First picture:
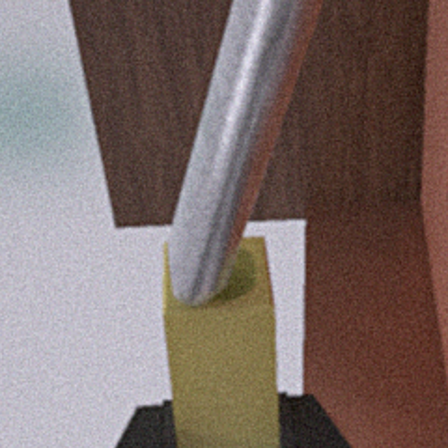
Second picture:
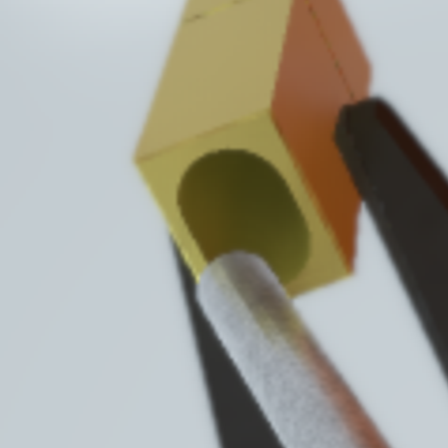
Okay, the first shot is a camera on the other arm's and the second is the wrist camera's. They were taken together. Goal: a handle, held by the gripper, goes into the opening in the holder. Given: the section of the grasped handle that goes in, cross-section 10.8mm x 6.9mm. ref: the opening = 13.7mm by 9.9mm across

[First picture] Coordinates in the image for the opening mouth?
(216, 271)
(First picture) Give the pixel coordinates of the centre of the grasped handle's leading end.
(189, 288)
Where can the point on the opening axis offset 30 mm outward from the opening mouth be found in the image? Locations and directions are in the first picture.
(198, 16)
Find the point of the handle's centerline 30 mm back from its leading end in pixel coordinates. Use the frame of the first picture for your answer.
(262, 48)
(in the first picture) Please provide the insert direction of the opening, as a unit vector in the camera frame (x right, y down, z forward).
[0.03, 0.75, 0.66]
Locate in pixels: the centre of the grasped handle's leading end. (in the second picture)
(236, 287)
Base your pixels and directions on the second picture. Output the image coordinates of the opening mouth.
(245, 221)
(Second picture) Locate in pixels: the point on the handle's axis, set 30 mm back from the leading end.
(333, 439)
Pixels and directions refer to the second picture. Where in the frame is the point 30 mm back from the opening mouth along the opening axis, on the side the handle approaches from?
(212, 380)
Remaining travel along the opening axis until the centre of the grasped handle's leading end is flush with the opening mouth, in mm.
1.0 mm
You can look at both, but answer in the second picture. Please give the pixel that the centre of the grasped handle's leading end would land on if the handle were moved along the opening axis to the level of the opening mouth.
(237, 283)
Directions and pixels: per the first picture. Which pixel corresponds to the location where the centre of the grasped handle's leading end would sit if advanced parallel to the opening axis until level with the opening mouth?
(190, 295)
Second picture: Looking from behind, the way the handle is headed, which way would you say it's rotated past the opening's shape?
Counterclockwise.
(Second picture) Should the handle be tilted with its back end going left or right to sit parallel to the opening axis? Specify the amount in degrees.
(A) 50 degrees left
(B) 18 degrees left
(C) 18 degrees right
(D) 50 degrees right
B
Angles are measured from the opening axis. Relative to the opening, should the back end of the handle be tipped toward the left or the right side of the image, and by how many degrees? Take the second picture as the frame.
Toward the left side, 18 degrees
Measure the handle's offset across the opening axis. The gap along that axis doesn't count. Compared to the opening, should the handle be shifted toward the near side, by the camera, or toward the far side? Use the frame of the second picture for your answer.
Toward the near side, 6.0 mm.
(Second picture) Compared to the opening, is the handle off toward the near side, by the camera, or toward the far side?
Toward the far side, 6.0 mm.
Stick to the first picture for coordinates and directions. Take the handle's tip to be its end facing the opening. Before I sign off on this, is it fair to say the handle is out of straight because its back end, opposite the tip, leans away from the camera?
No
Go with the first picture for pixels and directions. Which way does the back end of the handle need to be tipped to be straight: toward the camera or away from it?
The back end needs to be tipped away from the camera.
